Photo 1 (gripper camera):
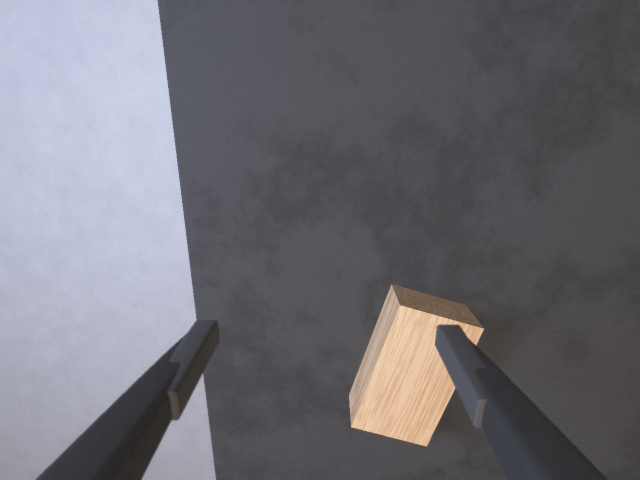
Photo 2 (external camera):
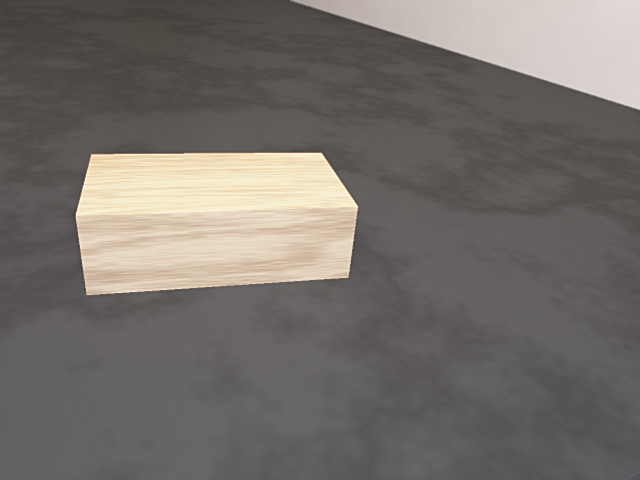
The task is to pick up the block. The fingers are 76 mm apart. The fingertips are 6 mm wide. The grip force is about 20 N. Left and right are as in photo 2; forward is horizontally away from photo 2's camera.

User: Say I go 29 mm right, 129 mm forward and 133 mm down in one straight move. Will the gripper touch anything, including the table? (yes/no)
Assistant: yes
